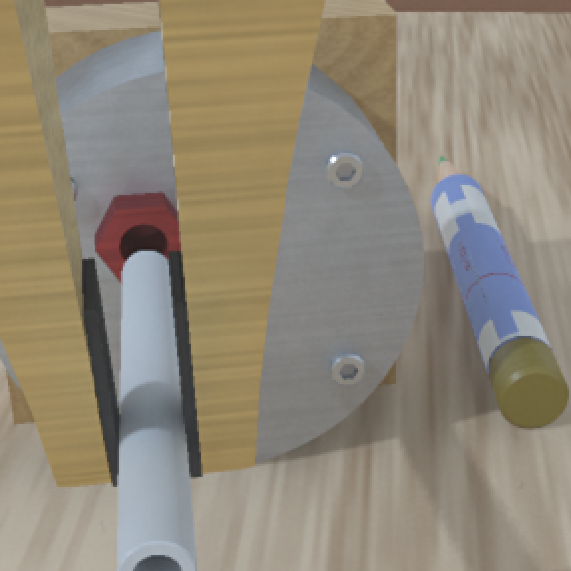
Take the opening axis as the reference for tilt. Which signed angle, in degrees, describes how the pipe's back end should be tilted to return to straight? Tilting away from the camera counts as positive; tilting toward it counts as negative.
+5°

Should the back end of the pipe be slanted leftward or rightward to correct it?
It should be slanted rightward.
